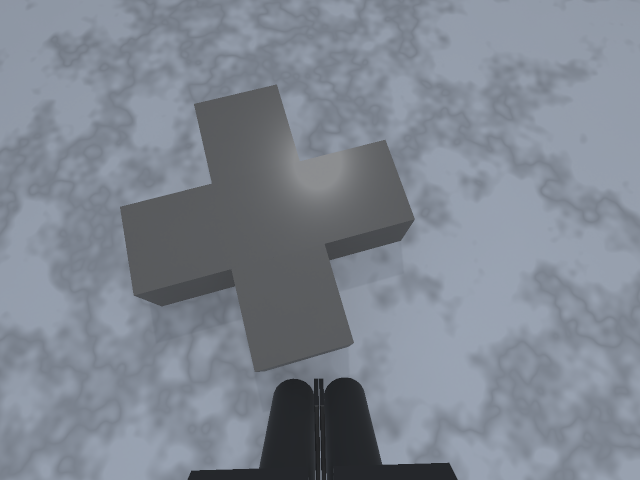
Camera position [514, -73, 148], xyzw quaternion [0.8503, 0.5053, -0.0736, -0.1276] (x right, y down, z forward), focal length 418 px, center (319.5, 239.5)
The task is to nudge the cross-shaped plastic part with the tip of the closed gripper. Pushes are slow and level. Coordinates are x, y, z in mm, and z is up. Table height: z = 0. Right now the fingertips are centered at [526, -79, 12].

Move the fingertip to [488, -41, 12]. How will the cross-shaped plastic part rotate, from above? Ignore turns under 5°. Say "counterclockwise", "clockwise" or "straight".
counterclockwise
